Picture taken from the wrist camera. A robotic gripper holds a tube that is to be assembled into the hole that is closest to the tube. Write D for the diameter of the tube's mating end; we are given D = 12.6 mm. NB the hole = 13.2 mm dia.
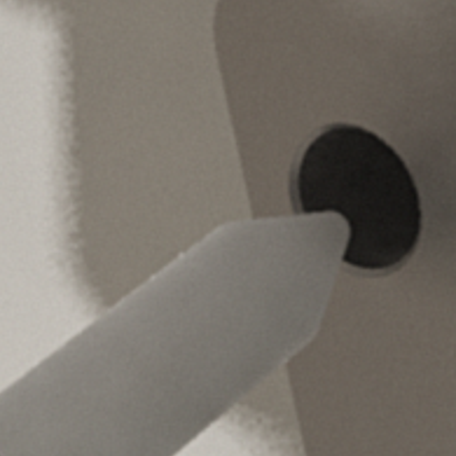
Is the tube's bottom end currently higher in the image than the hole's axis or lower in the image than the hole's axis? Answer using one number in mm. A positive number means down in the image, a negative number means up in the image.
1.2
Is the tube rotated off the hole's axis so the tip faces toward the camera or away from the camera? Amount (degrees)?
Away, 1°
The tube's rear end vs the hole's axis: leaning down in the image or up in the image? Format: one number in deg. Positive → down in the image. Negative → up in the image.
7
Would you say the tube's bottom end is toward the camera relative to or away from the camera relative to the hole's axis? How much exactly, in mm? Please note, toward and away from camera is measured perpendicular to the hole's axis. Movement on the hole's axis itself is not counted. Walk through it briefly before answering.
Tip at [334, 227], hole at [353, 201]
Gap along the axis ≈ 2.0 mm
Pushed straight in, it lands at [348, 219]
Its miss has a component of 12.3 px away from the camera
Scale that way ≈ 8.49 px/mm
Offset = 12.3 / 8.49 = 1.4 mm
=> Away, 1.4 mm
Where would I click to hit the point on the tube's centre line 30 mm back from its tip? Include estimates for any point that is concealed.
[122, 396]
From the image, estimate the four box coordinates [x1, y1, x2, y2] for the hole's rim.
[294, 130, 415, 271]
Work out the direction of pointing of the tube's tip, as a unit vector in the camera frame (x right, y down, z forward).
[0.70, -0.53, 0.49]
